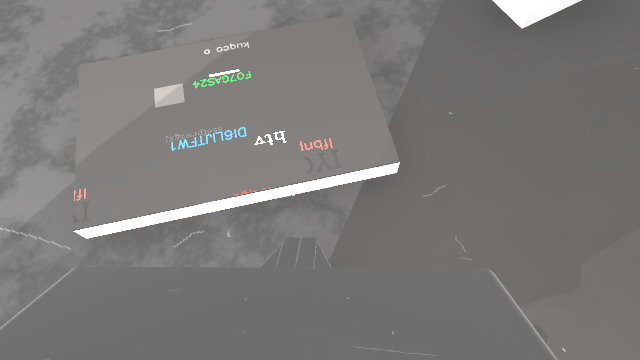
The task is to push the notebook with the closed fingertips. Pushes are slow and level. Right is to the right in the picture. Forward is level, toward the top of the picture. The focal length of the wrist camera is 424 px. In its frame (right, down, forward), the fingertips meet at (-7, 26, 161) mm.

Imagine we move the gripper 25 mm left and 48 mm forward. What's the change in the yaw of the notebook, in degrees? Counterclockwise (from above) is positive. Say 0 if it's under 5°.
0

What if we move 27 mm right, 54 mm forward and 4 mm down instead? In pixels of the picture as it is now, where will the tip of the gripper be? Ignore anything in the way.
(364, 133)
